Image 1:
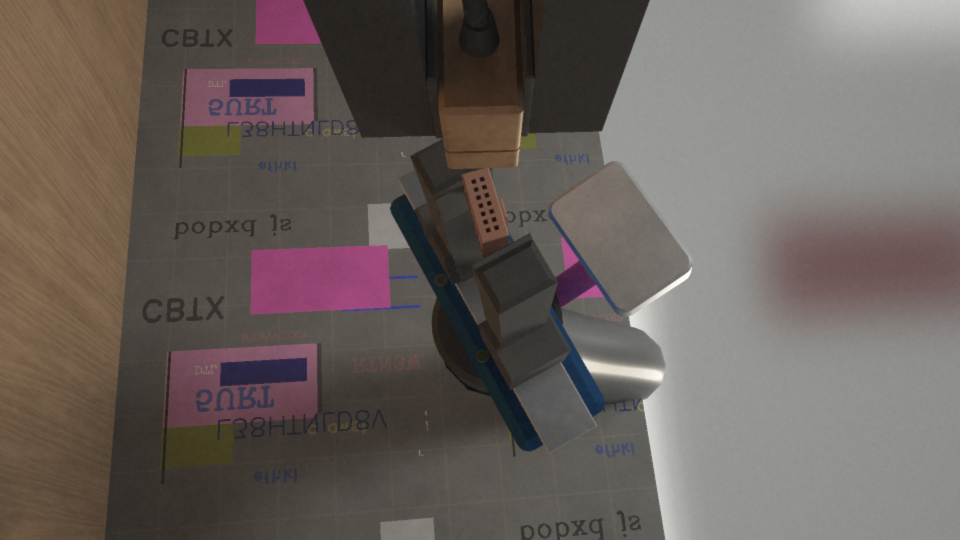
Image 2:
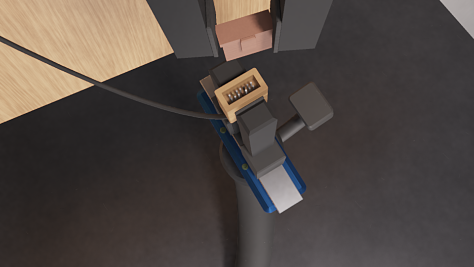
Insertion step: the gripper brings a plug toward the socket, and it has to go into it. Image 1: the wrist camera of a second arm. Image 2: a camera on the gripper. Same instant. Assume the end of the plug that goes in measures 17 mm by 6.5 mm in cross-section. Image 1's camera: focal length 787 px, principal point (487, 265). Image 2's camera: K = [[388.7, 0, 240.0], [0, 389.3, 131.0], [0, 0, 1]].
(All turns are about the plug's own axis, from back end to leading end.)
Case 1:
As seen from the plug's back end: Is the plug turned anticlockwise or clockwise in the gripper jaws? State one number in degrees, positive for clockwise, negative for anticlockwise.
-13

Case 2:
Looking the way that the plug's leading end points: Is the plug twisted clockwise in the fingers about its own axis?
No

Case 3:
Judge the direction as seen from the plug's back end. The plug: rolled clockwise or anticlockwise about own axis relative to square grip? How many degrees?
Anticlockwise, 13°

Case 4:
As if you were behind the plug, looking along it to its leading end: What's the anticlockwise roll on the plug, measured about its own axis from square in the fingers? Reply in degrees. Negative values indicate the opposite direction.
+13
